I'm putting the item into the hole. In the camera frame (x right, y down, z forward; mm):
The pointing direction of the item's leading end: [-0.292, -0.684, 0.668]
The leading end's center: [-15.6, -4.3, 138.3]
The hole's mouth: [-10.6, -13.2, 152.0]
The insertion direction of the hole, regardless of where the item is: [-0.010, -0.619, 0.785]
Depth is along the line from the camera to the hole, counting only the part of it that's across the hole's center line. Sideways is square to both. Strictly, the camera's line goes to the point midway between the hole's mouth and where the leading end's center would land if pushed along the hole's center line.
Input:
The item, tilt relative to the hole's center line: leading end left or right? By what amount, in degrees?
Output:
17° left
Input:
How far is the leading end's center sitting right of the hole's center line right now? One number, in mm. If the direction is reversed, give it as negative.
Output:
-5
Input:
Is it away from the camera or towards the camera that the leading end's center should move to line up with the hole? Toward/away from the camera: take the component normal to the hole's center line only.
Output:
Away
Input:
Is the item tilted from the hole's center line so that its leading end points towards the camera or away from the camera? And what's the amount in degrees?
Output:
5° towards
